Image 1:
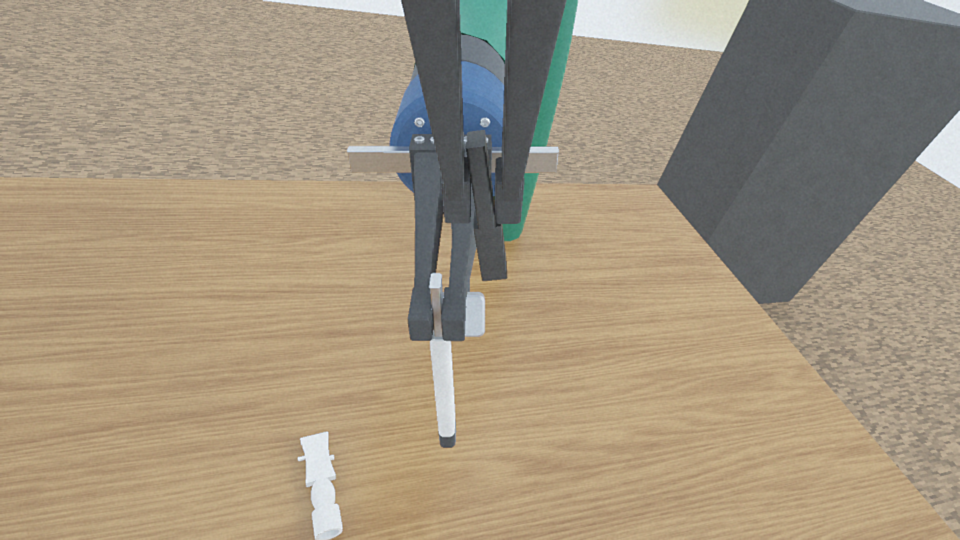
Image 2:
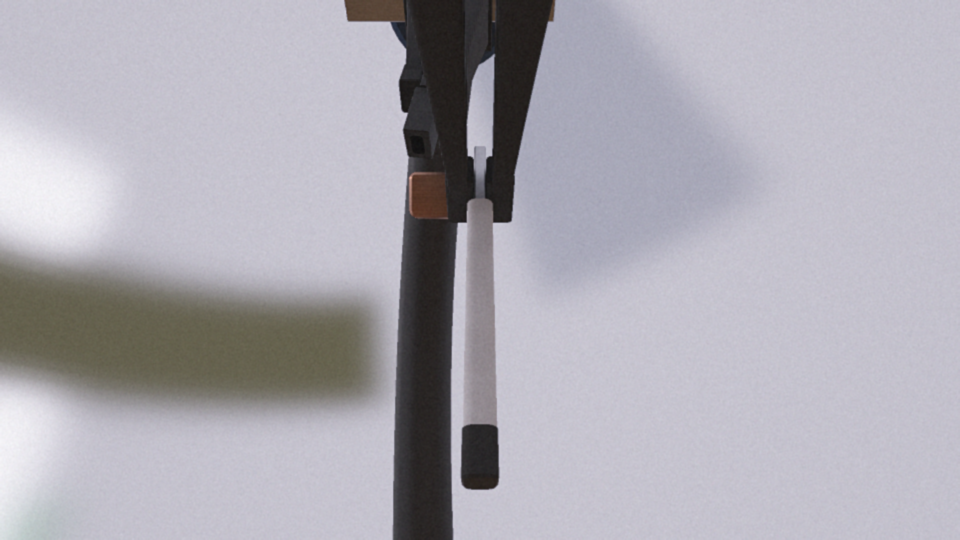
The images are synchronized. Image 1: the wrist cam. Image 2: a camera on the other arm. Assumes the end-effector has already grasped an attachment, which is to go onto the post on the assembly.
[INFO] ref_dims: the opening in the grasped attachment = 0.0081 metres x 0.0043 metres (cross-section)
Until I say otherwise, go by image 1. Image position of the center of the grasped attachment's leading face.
(494, 270)
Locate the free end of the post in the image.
(435, 280)
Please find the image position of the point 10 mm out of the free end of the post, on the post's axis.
(433, 257)
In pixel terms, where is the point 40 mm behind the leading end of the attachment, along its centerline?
(478, 157)
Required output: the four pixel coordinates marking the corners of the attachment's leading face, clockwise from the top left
(482, 261), (506, 259), (507, 279), (481, 282)
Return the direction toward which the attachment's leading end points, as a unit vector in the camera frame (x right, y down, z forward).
[0.14, 0.83, 0.55]
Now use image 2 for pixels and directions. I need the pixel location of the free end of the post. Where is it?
(479, 155)
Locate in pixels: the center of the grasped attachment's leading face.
(417, 145)
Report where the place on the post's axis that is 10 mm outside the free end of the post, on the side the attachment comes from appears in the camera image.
(479, 135)
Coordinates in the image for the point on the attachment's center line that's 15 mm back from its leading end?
(426, 112)
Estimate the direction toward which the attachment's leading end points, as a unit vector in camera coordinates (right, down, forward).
[-0.14, 0.86, -0.50]
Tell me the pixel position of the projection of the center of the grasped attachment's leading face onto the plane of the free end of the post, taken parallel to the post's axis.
(416, 153)
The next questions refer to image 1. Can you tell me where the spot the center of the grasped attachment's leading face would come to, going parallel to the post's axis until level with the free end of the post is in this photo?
(494, 279)
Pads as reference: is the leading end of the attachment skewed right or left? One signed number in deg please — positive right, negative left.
+8
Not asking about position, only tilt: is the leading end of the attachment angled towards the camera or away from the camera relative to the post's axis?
towards
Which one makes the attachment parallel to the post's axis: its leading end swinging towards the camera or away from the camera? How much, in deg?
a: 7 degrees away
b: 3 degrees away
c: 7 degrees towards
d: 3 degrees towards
a
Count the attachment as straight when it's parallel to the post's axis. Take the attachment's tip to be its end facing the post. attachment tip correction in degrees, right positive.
-7
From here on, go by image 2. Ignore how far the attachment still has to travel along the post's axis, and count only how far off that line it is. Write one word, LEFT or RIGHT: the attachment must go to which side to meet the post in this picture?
RIGHT
